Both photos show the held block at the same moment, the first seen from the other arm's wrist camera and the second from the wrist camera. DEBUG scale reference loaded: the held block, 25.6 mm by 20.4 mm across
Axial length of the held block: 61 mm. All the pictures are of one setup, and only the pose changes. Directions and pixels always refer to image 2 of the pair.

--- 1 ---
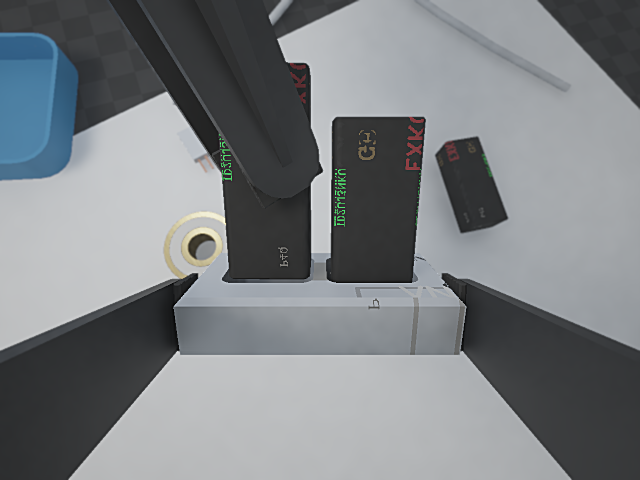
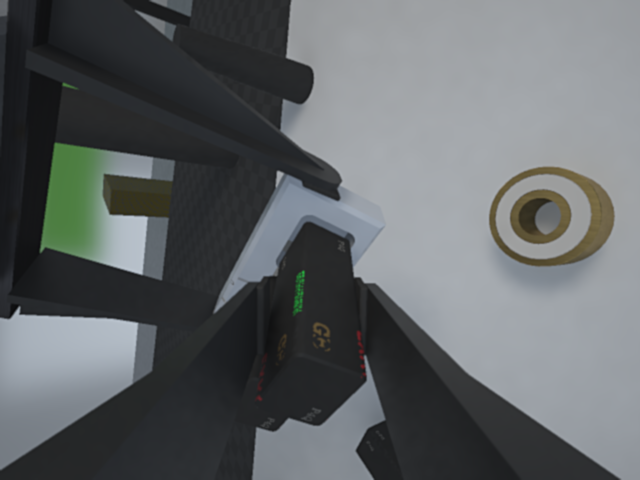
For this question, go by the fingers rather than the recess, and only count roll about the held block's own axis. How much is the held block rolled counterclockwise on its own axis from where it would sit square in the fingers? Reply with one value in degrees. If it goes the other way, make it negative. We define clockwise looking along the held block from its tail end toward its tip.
-28
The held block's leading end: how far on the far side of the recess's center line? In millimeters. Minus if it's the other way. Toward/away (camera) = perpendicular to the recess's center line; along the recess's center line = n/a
0.6
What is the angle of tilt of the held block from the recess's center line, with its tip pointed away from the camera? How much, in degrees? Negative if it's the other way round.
0

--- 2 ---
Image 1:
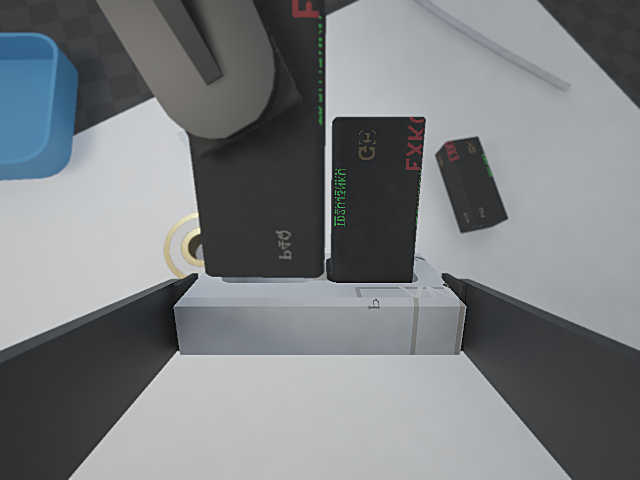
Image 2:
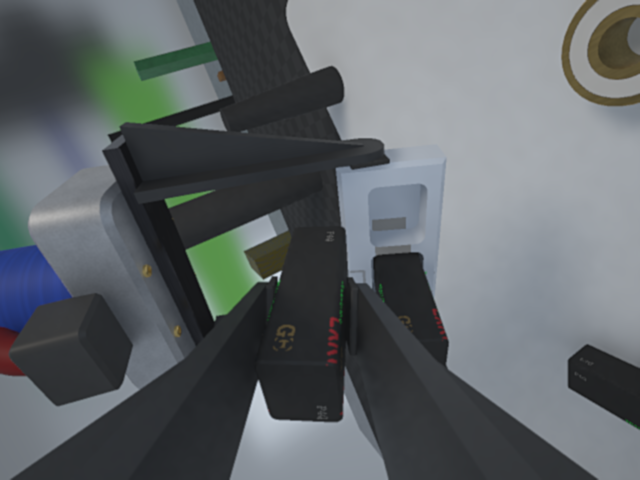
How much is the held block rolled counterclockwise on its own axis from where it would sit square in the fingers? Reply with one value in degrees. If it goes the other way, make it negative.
7
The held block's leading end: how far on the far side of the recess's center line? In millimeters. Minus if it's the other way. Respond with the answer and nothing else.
3.5
